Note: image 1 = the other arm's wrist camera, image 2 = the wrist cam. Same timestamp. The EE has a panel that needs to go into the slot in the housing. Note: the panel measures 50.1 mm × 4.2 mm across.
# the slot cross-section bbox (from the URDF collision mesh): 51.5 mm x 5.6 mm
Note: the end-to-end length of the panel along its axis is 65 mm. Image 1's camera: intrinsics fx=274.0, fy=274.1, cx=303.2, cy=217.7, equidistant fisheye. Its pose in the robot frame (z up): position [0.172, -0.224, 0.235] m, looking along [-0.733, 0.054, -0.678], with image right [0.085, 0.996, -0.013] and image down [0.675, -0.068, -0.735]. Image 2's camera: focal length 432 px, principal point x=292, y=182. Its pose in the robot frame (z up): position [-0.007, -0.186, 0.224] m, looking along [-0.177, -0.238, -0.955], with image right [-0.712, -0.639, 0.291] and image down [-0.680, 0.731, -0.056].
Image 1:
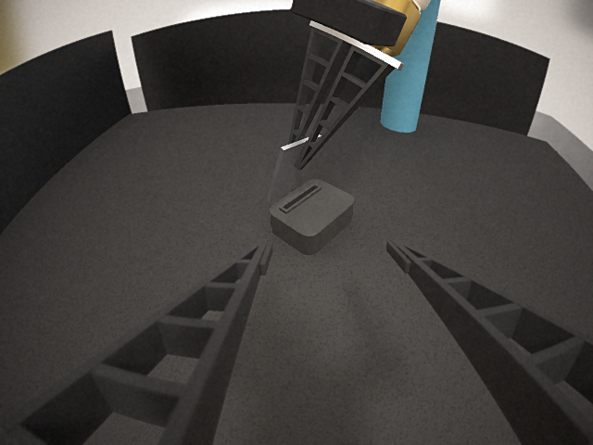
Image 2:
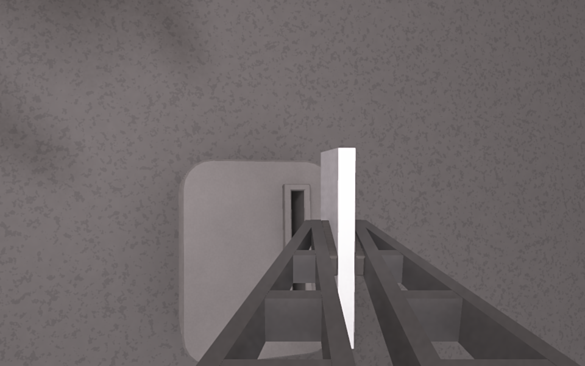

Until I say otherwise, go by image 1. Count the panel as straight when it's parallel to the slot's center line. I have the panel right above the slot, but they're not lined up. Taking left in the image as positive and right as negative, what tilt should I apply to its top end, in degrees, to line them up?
16°

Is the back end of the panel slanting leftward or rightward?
It slants rightward.

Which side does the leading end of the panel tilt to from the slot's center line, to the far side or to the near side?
far side

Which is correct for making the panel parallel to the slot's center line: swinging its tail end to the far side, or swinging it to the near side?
far side

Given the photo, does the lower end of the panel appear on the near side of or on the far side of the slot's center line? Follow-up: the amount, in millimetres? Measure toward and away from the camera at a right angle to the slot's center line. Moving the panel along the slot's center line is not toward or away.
near side, 5.1 mm
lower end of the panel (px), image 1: x=285, y=191
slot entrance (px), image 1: x=301, y=196
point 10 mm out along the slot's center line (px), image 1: x=301, y=188
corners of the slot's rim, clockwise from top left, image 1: x=282, y=206, x=314, y=184, x=318, y=186, x=286, y=209
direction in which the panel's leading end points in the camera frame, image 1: [-0.27, 0.62, 0.73]
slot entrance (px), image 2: x=298, y=252
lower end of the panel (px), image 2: x=325, y=215
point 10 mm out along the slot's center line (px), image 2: x=306, y=255
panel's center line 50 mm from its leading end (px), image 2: x=339, y=238
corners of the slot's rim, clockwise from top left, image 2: x=291, y=190, x=304, y=190, x=306, y=315, x=293, y=316
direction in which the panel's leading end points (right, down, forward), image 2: [0.00, -0.05, 1.00]
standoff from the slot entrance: 11.4 mm
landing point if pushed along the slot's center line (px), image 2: x=316, y=215
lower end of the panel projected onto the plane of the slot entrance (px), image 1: x=286, y=199

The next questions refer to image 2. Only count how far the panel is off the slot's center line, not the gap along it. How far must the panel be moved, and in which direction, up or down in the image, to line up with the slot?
16.5 mm down
